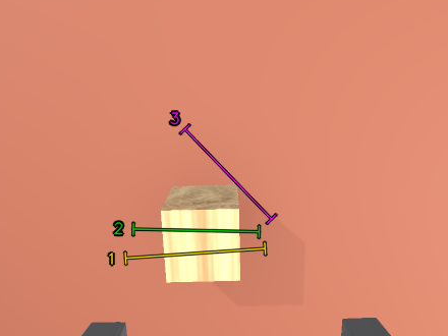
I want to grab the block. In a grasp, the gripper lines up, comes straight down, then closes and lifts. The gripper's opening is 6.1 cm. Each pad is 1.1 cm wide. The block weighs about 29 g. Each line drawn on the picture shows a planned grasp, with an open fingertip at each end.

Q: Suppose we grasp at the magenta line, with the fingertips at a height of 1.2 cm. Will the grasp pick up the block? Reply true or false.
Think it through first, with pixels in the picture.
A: Open fingertips: (184, 129) and (271, 219)
Way in: clear.
The fingers overlap it by 3.0 cm from their tips.
They meet a corner or a slope.
That's too steep for friction to hold.
Answer: false
